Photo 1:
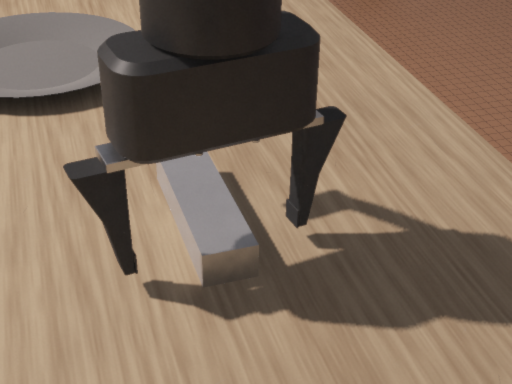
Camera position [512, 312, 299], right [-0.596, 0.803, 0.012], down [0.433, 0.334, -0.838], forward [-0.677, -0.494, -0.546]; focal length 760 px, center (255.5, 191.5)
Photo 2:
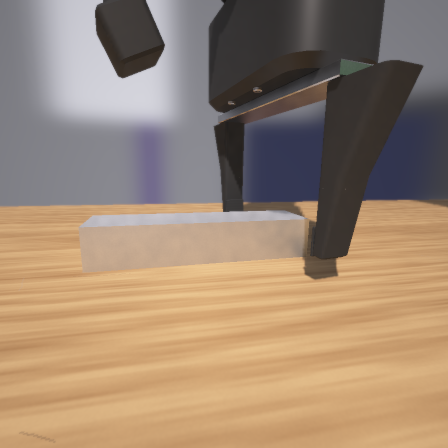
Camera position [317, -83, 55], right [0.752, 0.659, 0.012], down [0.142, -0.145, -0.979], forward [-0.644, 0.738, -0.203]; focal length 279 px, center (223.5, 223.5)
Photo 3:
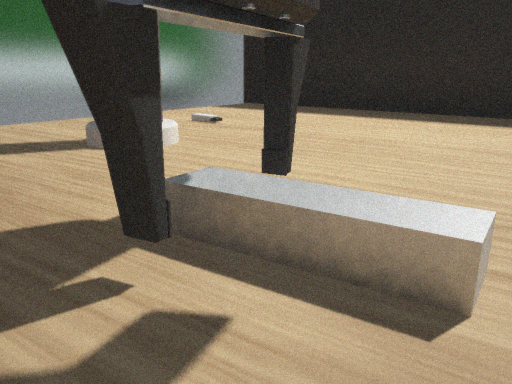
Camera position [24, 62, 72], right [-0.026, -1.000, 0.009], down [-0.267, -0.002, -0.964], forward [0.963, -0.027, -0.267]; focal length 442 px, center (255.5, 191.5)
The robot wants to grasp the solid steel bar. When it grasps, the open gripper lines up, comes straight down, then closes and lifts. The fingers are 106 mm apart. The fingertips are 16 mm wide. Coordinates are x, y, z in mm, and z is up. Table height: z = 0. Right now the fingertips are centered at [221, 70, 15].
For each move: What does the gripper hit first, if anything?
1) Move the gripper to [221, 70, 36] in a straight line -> Nothing
